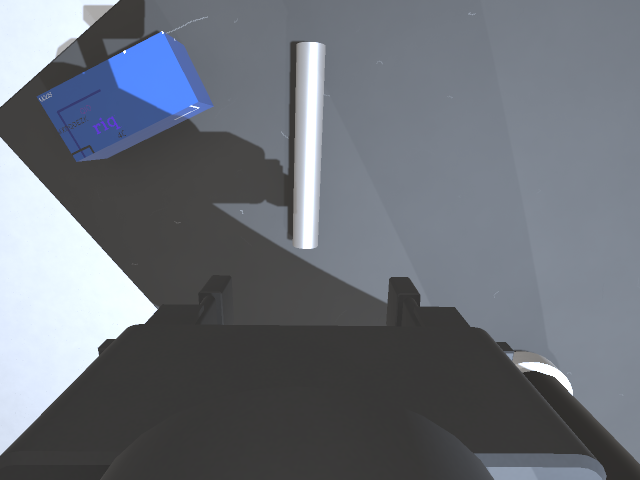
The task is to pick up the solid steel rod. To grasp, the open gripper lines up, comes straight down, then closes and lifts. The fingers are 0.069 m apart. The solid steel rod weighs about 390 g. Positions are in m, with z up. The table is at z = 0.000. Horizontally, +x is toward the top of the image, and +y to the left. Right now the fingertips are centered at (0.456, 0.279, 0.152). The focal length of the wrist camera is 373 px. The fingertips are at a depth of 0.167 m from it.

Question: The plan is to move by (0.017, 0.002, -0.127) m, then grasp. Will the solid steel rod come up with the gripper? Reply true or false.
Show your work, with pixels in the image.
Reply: Open fingertips: (265, 208) and (356, 209)
Their height above the table: 0.024 m
Way in: clear.
Between the pads: nothing. They close 0.003 m short of it.
Answer: false
